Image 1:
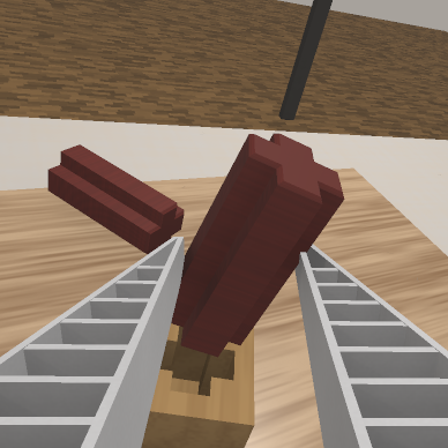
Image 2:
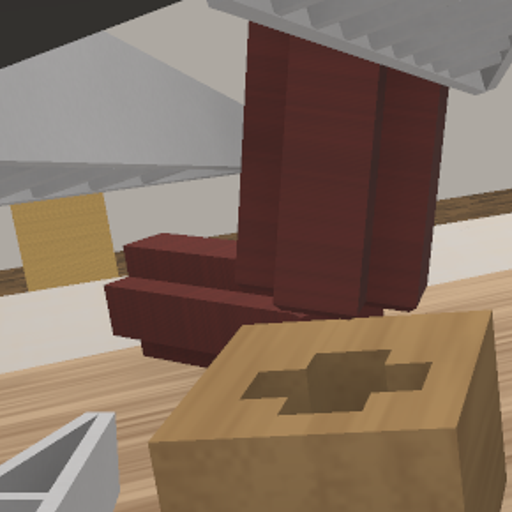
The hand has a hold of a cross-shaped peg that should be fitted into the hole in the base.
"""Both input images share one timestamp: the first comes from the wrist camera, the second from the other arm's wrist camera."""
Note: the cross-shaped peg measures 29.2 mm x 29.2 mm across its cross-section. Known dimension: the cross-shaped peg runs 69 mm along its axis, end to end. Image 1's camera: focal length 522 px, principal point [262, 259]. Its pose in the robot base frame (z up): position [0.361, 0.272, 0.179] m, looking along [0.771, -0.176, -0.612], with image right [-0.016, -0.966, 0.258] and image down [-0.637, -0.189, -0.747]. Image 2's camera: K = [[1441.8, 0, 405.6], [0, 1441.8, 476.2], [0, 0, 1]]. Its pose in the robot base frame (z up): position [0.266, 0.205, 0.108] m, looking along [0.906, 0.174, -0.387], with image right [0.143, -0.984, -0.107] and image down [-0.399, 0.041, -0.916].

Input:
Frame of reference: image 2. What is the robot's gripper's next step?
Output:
Tilt the cross-shaped peg's top 12° to the left and 2° away from the viewer, pivoting on its leading end. Move the cross-shaped peg 0.0011 m to the left and 0.0058 m toward the viewer. Then guide it straight in.
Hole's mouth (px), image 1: [193, 358]
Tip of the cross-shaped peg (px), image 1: [201, 321]
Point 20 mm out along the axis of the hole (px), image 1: [204, 320]
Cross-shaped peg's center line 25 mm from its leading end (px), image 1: [231, 272]
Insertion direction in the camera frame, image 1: [-0.26, 0.75, 0.61]
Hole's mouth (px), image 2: [337, 380]
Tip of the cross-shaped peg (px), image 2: [332, 291]
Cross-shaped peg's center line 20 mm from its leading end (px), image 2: [342, 168]
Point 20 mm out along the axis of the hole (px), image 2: [321, 259]
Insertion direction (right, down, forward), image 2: [0.11, 0.92, 0.39]
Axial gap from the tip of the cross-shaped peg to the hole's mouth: 0.0132 m
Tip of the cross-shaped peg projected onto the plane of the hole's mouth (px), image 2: [342, 368]
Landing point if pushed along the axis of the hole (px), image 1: [194, 345]
